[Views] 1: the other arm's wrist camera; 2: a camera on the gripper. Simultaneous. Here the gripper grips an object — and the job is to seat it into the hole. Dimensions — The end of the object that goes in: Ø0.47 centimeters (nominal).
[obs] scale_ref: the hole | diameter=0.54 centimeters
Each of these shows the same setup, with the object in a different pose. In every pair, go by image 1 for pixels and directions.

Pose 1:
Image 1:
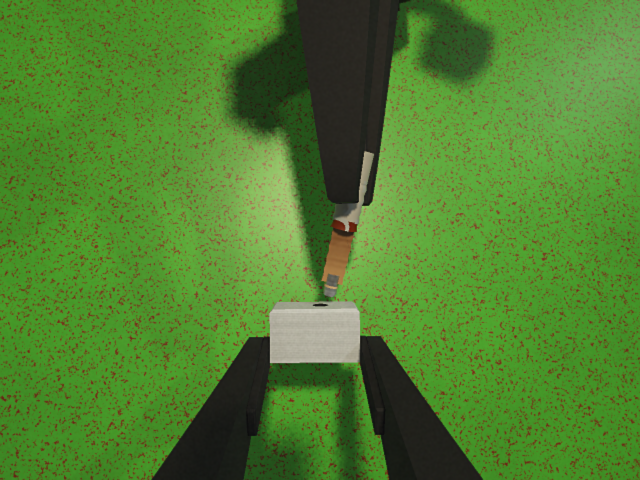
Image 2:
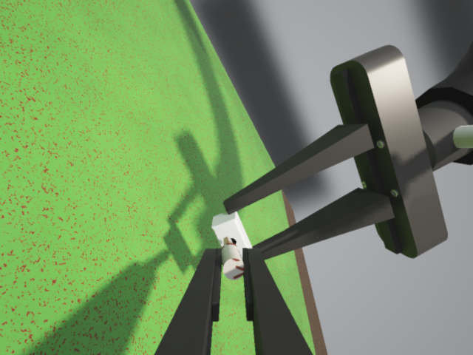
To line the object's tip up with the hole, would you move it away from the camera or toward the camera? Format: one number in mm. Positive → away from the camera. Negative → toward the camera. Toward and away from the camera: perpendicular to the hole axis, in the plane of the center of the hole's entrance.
-1
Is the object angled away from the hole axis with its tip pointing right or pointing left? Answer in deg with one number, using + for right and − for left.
-13
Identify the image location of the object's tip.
(328, 294)

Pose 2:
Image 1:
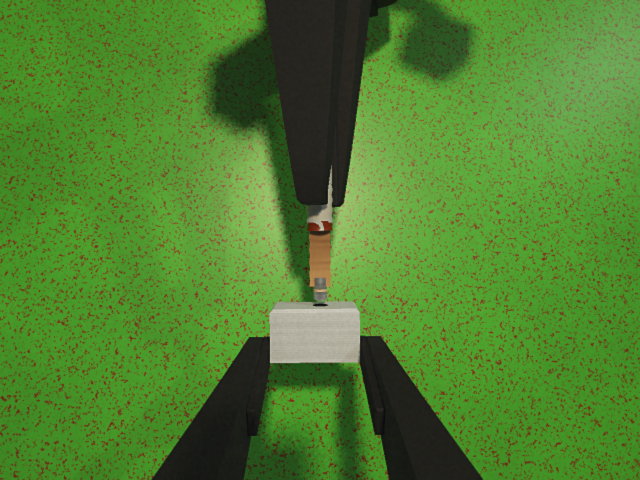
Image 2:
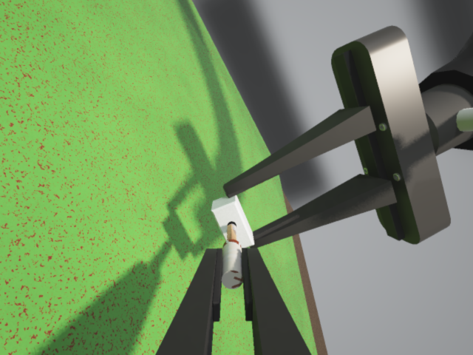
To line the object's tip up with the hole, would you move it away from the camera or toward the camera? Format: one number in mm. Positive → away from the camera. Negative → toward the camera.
0
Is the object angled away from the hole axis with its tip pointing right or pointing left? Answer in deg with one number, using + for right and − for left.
0
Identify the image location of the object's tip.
(320, 299)

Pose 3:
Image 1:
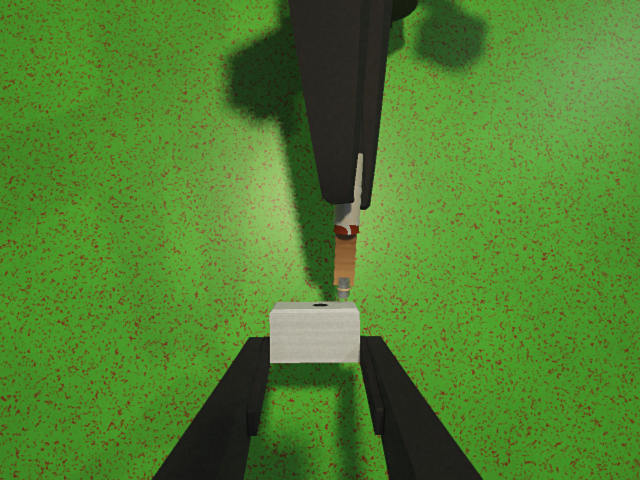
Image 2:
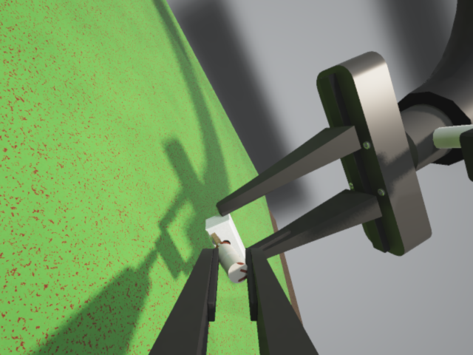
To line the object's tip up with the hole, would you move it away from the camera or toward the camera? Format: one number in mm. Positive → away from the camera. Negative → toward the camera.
-5
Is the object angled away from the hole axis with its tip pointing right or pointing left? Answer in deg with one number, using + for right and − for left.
-3
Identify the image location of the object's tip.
(343, 296)
